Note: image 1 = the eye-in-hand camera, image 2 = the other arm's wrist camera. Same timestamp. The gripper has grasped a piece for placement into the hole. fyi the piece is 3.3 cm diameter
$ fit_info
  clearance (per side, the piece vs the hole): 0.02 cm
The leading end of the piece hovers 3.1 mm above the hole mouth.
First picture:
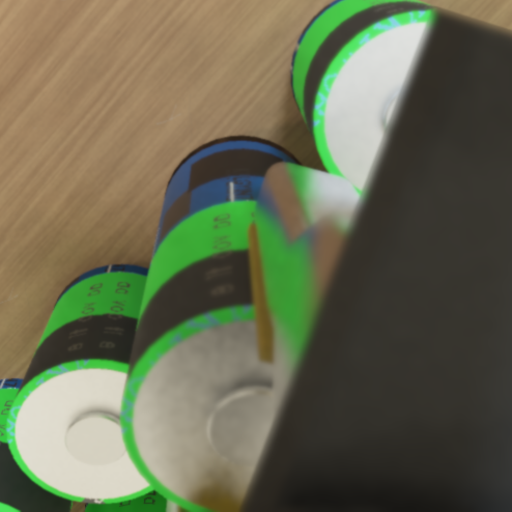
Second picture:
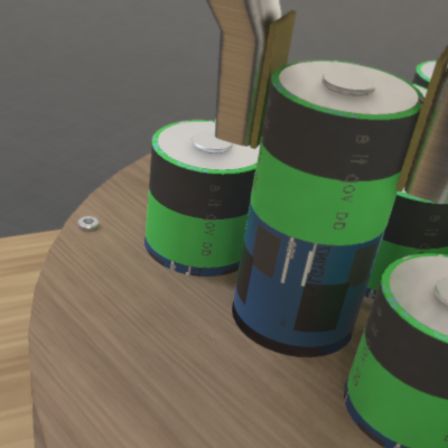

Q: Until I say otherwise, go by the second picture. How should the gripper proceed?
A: It's lined up and straight, so slide it straight in.

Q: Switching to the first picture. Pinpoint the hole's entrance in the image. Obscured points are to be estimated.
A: (240, 207)

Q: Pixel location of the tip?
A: (240, 212)

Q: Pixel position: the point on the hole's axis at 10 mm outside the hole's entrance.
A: (241, 227)

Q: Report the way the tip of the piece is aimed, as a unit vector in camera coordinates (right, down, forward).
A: [-0.04, -0.31, 0.95]

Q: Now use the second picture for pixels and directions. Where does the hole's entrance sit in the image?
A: (292, 315)

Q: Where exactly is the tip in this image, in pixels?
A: (294, 306)

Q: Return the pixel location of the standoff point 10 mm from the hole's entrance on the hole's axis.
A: (299, 286)

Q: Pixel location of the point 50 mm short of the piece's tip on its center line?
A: (336, 133)

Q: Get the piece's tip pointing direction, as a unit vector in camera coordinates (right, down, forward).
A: [-0.08, 0.79, 0.61]

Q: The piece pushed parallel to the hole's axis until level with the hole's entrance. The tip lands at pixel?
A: (292, 315)

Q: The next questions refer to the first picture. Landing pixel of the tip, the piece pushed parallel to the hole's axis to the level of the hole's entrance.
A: (239, 206)
